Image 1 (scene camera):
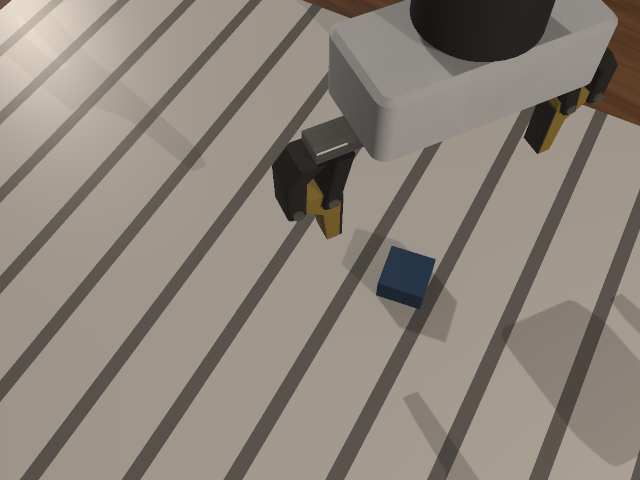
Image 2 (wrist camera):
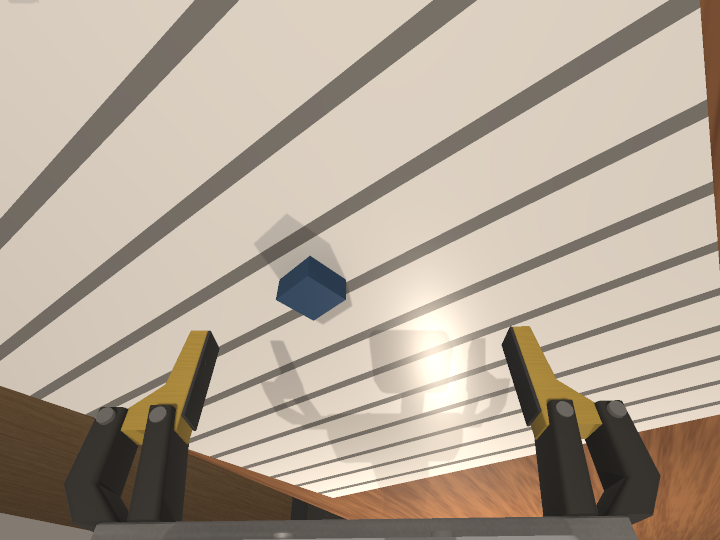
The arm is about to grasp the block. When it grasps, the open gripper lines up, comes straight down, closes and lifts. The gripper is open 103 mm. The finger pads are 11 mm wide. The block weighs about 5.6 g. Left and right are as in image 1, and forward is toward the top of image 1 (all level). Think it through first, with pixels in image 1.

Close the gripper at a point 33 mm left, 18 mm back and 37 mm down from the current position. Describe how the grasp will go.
Open fingertips: (265, 299) and (451, 221)
Their height above the table: 9 mm
Way in: clear.
The fingers overlap it by 3 mm from their tips.
They only catch its edge, so the first finger pushes it aside.
Answer: A finger catches its edge, and pushes it aside.
